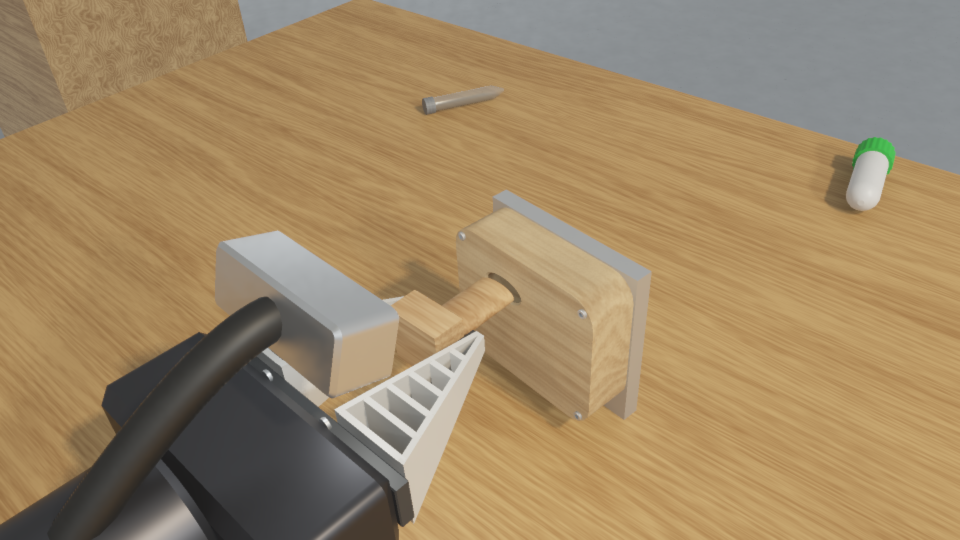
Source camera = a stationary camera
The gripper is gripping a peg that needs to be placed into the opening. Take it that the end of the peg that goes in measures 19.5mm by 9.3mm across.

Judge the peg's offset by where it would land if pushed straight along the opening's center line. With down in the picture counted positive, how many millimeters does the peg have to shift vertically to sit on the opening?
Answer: 1.0 mm

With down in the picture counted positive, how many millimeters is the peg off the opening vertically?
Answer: -1.0 mm

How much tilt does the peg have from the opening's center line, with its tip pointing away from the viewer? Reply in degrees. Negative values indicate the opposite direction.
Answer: 3.3

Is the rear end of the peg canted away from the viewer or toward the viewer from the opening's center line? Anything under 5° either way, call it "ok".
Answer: ok

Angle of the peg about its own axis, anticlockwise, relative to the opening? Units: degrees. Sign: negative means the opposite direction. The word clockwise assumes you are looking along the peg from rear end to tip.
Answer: 0.5

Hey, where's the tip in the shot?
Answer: (497, 289)

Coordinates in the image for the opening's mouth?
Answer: (502, 288)

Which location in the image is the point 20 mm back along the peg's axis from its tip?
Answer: (464, 312)

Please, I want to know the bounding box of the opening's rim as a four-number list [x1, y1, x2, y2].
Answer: [486, 273, 519, 303]

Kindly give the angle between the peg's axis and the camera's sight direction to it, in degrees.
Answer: 56.7

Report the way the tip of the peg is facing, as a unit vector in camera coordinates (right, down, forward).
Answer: [0.69, -0.47, 0.55]

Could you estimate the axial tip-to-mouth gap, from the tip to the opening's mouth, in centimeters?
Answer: 0.22

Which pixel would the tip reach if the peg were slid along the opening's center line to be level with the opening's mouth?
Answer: (501, 286)

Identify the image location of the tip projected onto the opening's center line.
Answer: (499, 291)
